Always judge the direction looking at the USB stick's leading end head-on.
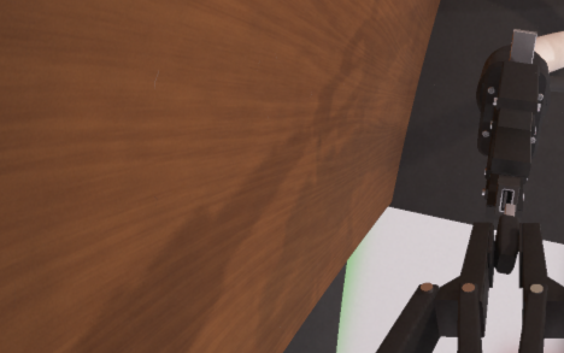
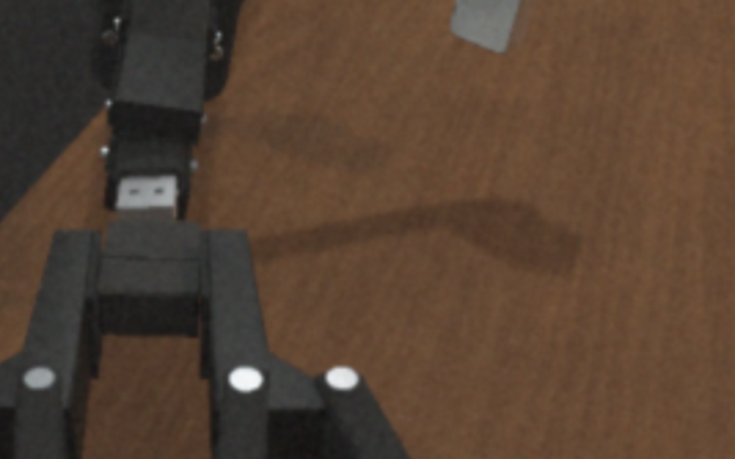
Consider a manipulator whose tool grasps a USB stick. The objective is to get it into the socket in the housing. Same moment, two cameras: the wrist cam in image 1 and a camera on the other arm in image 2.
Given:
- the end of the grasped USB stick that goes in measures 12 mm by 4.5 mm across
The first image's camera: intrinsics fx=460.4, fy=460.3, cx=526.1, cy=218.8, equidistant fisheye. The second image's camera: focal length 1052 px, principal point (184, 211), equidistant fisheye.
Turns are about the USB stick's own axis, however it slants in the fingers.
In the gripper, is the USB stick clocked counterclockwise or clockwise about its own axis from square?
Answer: Counterclockwise

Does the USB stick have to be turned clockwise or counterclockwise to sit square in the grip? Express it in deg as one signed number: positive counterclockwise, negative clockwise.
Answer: -12

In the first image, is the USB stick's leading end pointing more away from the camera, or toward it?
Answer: Away
